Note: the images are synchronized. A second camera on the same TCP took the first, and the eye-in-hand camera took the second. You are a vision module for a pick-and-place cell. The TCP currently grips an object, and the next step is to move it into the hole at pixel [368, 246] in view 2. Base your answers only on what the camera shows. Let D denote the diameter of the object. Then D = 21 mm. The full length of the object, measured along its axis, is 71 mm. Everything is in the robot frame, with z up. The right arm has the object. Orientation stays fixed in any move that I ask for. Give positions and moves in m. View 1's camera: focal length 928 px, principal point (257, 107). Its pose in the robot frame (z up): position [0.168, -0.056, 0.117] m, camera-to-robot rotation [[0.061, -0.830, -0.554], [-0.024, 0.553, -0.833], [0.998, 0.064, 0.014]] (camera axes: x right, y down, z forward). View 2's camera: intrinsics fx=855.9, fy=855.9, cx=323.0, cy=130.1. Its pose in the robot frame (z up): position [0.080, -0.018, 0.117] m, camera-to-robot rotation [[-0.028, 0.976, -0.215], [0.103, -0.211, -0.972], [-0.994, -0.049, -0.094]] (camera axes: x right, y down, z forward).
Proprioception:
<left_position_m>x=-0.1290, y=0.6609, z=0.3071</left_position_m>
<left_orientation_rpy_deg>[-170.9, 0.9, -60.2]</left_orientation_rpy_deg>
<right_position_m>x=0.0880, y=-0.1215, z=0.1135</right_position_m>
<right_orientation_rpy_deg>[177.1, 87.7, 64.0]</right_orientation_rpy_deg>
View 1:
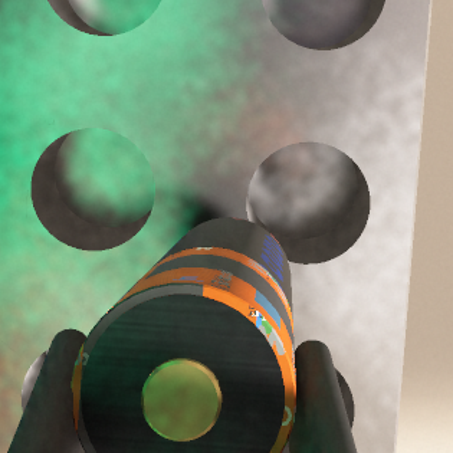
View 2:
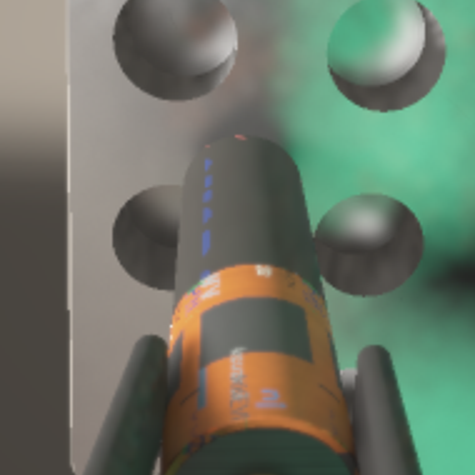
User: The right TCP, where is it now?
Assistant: x=0.0880, y=-0.1215, z=0.1135

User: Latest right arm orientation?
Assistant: [177.1, 87.7, 64.0]

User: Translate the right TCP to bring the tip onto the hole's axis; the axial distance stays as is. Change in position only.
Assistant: x=0.0111, y=-0.0061, z=-0.0243

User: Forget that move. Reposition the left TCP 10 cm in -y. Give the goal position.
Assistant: x=-0.1290, y=0.5609, z=0.3071
